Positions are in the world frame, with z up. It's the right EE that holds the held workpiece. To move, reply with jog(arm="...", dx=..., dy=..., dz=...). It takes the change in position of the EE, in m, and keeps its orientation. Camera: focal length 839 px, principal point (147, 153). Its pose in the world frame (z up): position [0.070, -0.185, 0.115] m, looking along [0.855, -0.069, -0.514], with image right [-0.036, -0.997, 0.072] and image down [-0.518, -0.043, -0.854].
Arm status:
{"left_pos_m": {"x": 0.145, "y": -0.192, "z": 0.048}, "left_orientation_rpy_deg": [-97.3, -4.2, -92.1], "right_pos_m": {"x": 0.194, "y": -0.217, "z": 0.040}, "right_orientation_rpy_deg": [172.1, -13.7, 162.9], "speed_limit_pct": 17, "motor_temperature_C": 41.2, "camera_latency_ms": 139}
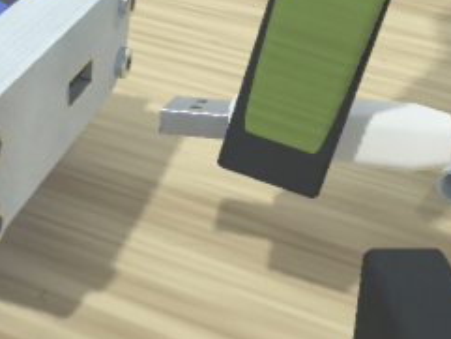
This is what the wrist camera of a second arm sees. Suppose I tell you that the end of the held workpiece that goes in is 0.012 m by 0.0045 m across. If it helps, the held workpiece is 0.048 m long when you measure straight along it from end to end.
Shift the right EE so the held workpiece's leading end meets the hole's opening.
jog(arm="right", dx=0.011, dy=0.016, dz=0.000)
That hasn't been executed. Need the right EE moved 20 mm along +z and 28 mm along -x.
jog(arm="right", dx=-0.028, dy=0.000, dz=0.020)
